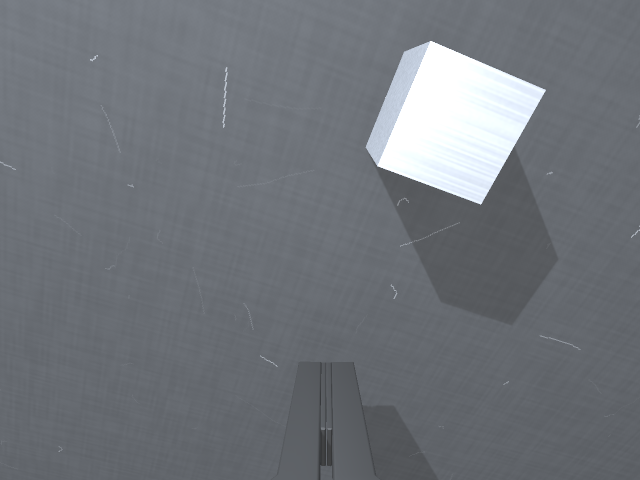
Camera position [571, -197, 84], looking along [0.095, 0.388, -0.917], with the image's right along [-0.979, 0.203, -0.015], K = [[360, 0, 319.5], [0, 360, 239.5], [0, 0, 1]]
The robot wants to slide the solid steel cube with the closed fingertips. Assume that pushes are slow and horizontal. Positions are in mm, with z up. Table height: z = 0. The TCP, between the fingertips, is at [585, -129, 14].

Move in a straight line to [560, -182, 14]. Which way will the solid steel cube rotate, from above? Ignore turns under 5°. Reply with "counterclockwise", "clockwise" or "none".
clockwise
